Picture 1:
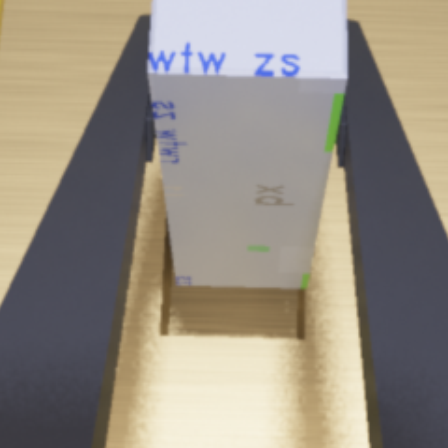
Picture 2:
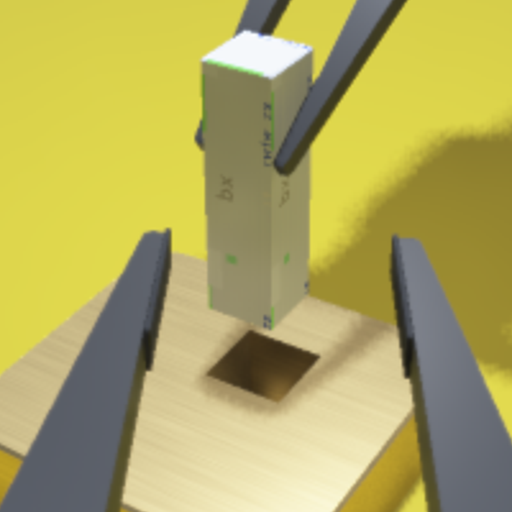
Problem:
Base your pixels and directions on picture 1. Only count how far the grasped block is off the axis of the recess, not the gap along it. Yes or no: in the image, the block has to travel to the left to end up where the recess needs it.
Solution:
Yes

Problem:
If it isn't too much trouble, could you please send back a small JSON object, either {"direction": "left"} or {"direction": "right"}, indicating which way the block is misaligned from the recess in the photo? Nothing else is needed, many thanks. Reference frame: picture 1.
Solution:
{"direction": "right"}

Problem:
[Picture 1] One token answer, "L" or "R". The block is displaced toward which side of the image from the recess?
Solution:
R
